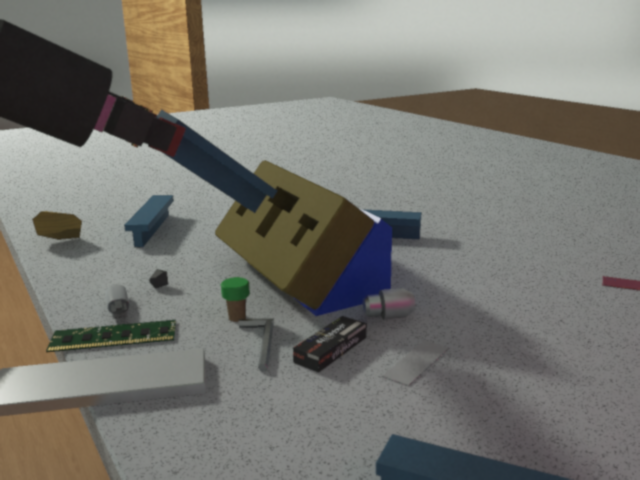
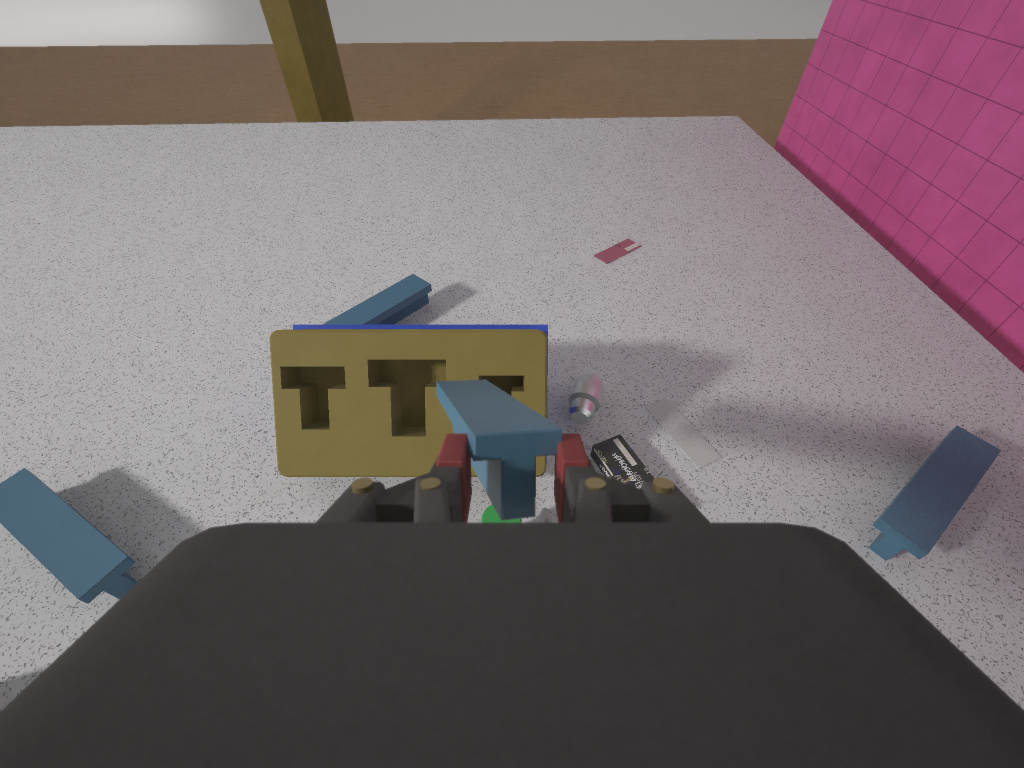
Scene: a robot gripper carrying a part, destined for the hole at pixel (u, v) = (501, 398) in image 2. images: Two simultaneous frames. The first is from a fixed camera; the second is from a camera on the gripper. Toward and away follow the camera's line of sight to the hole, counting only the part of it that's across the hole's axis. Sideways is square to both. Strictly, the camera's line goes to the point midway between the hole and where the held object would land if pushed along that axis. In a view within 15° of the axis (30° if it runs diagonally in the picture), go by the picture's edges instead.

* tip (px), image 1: (260, 198)
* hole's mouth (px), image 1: (302, 230)
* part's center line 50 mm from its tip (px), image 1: (218, 169)
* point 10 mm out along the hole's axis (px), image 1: (293, 224)
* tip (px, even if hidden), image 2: (461, 404)
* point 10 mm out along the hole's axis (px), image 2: (501, 401)
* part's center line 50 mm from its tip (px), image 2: (479, 427)
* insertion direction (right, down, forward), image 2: [0.00, -0.12, 0.99]
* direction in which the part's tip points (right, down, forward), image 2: [-0.25, -0.12, 0.96]
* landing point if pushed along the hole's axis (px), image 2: (468, 393)
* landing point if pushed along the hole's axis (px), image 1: (293, 221)
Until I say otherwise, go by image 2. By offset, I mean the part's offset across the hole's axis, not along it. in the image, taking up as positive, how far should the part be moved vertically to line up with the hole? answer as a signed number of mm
-3 mm
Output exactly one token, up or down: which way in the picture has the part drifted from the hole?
up
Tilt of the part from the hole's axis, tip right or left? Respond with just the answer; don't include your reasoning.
left
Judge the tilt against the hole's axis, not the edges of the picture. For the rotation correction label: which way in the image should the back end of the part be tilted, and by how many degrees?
Left, 14°
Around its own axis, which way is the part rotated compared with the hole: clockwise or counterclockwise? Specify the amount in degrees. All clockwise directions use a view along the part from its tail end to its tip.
0°
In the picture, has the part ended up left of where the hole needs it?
Yes
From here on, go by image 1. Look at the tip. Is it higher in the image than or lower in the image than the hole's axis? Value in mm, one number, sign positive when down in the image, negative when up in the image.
-2
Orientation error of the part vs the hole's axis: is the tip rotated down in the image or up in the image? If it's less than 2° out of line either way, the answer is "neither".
neither
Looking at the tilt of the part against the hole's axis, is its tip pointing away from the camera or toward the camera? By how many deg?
away, 14°
